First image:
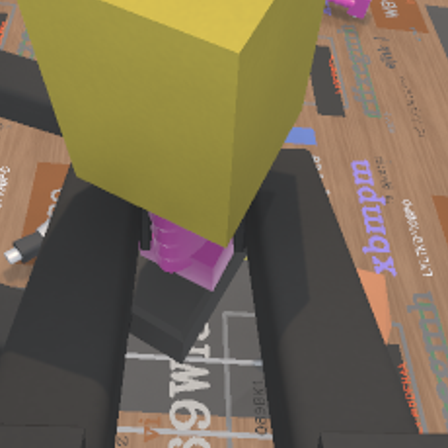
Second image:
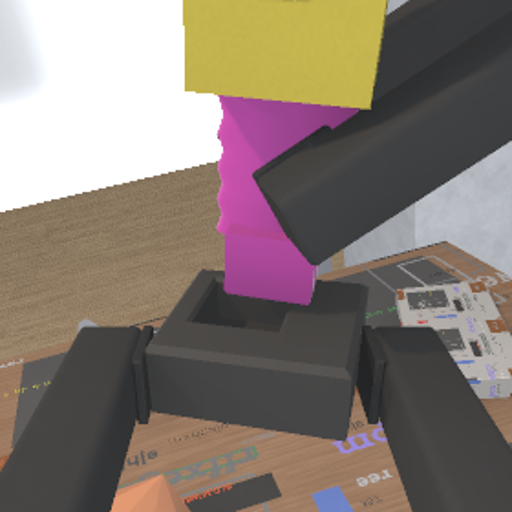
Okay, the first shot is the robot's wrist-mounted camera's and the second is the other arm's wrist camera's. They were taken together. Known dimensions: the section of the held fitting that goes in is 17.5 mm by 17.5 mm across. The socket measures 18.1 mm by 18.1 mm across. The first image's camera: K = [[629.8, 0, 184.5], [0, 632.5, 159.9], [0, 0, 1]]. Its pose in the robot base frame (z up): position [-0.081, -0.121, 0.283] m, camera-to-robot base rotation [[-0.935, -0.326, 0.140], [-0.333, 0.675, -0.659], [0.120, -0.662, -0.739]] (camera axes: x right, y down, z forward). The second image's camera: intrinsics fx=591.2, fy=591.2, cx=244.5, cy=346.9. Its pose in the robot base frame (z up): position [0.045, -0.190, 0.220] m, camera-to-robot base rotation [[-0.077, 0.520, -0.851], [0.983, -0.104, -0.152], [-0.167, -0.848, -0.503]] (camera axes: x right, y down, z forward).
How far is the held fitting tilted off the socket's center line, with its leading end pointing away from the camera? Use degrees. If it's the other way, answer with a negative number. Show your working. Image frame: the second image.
Leading end at (274, 279)
30 mm back along its center line: (284, 136)
If it were straight, that would be at (273, 134)
The difference has a component of 1.5 px nearer to the camera
At about 1.46 px/mm, that's 1.5 / 1.46 = 1.0 mm
Its rear end leans asin(1.0 / 30) = 2° that way, so its leading end points further from the camera
Answer: +2

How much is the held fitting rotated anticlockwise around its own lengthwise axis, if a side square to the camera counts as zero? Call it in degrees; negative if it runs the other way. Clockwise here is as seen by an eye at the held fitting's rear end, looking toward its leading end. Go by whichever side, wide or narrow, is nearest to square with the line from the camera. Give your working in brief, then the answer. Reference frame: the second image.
Across its leading end, its midline runs from (236, 274) to (313, 284)
Square to the camera, that would run from (235, 276) to (313, 282)
So it's rolled about 8° clockwise
Answer: -8

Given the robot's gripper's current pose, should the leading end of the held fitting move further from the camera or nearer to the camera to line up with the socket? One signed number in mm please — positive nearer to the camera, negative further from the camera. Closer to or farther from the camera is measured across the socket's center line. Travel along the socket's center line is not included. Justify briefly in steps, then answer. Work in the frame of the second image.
The second image: leading end at (274, 279), socket at (245, 302)
The first image: leading end at (195, 241), socket at (184, 219)
Let g be the gap along the axis, d the offset away from the second image's camera, and s the offset to the right in the second image
s ≈ 6.2 mm
In the second image it looks 4.7 mm out along the axis: 0.87 g + 0.5 d - 0.01 s = 4.7
In the first image it looks 2.7 mm across the axis (right is positive): 0.97 d - 0.25 s = 2.7
Solving: g = 3.0 mm, d = 4.4 mm
Answer: +4.4

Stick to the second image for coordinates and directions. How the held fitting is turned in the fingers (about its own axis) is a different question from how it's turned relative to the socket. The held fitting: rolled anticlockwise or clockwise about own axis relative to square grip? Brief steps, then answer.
Across its leading end, its midline runs from (236, 274) to (313, 284)
Square in the fingers, that would run from (236, 283) to (311, 275)
So it's rolled about 28° clockwise
Answer: clockwise

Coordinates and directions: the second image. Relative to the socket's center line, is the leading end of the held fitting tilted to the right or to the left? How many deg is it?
4 degrees left

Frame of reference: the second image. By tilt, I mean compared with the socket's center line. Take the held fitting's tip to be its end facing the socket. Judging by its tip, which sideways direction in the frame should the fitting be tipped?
Right
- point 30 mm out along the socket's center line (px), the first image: (187, 141)
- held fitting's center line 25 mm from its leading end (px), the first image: (193, 184)
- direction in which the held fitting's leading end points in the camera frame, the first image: [0.03, 0.53, 0.85]
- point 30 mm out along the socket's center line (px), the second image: (240, 158)
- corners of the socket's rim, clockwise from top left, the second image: (216, 278), (295, 286), (278, 329), (190, 319)
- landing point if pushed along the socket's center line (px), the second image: (274, 291)
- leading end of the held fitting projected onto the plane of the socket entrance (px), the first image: (194, 247)

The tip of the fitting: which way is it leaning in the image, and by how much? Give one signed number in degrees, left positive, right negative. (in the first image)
-3°
